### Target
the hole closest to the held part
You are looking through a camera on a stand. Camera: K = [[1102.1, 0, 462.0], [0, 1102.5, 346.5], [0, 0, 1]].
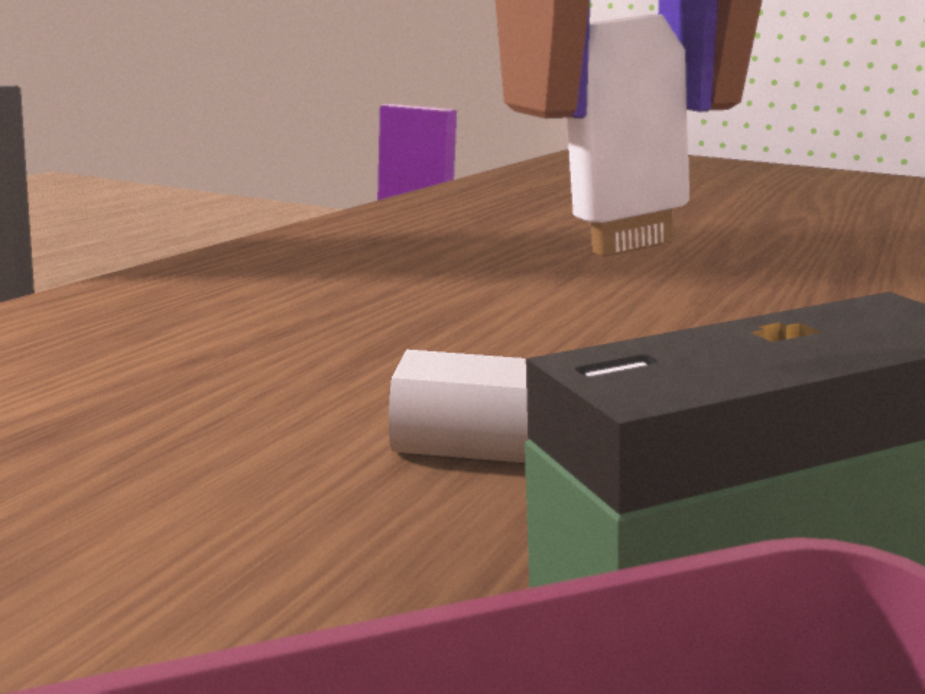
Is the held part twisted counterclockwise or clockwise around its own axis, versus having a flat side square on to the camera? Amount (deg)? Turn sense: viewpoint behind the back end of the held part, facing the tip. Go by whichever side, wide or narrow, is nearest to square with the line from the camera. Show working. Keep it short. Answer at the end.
Across its tip, its midline runs from (596, 254) to (669, 238)
Square to the camera, that would run from (591, 249) to (676, 244)
So it's rolled about 30° counterclockwise
=> Counterclockwise, 30°
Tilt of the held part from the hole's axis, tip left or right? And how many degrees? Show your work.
Tip at (633, 246)
30 mm back along its center line: (625, 75)
If it were straight, that would be at (634, 74)
The difference has a component of 9.1 px left
At about 5.99 px/mm, that's 9.1 / 5.99 = 1.5 mm
Its back end leans asin(1.5 / 30) = 3° that way, so its tip points right
=> Right, 3°
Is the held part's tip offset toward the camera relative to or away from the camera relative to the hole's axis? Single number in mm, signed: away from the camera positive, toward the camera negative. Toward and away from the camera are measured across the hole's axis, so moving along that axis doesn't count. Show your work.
Tip at (633, 246), hole at (616, 364)
Gap along the axis ≈ 21.9 mm
Pushed straight in, it lands at (633, 362)
Its miss has a component of 2.8 px away from the camera
Scale that way ≈ 1.87 px/mm
Offset = 2.8 / 1.87 = 1.5 mm
=> 1.5
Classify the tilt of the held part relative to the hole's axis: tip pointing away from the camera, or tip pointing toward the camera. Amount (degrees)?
Away, 2°
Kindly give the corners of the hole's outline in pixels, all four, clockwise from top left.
(571, 367), (646, 353), (661, 362), (585, 376)
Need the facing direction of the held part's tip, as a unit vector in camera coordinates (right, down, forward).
[0.10, 0.93, 0.34]
